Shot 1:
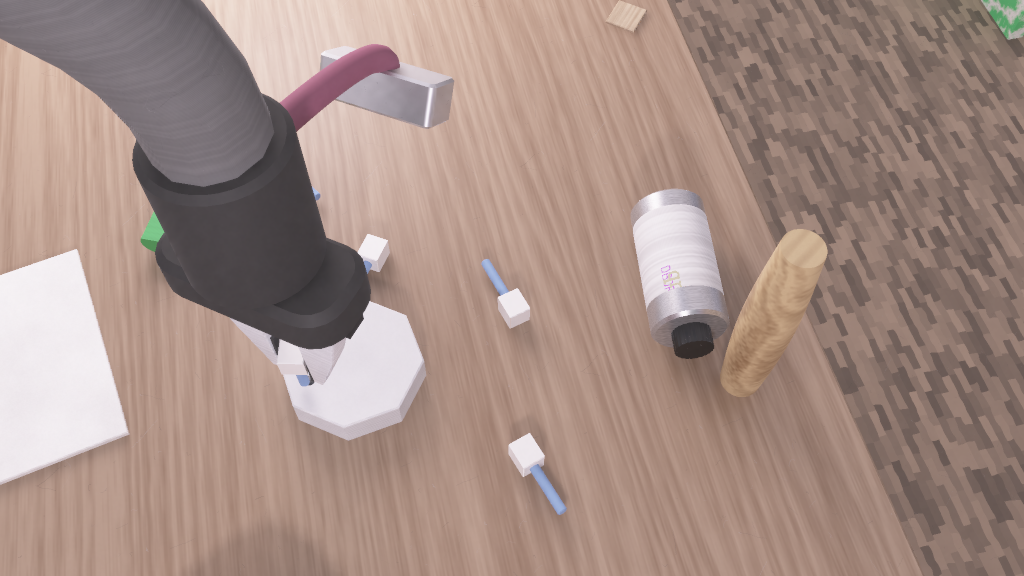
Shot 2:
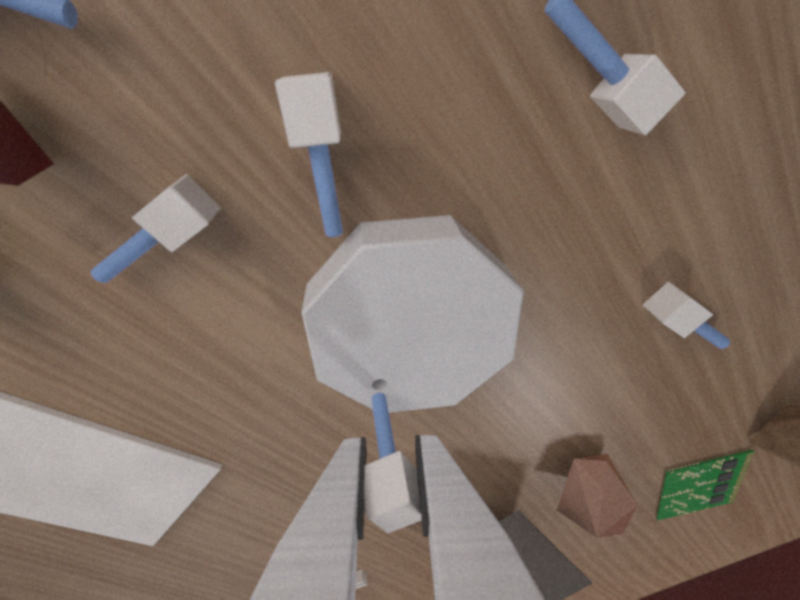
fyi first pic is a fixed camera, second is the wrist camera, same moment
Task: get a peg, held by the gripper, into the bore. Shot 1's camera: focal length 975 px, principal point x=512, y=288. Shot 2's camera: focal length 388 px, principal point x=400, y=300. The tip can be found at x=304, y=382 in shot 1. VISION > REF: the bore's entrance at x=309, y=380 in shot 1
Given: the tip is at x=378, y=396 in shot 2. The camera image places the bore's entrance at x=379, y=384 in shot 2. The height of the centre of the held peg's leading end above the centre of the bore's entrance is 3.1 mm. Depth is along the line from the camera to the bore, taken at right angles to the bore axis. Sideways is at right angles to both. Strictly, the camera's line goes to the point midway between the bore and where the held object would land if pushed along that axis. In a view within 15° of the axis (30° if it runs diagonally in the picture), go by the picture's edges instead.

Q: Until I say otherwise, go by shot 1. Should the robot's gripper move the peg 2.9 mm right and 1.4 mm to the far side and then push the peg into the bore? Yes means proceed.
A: No. Swing the peg's tail end 5° to the far side, pivoting on its tip. Then make that move, and guide it straight in.
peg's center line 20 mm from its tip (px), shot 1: x=299, y=369
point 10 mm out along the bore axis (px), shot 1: x=306, y=372
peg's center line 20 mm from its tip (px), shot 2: x=385, y=441
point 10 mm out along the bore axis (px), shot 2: x=381, y=404
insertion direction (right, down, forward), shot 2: [-0.10, -0.54, 0.83]
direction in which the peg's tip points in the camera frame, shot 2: [-0.17, -0.59, 0.79]
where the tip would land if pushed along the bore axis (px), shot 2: x=378, y=390
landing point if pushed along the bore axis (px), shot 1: x=305, y=384
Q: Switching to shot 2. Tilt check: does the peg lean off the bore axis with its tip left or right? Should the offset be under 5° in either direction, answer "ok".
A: ok
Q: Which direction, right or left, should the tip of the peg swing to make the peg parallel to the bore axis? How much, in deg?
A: 4° right
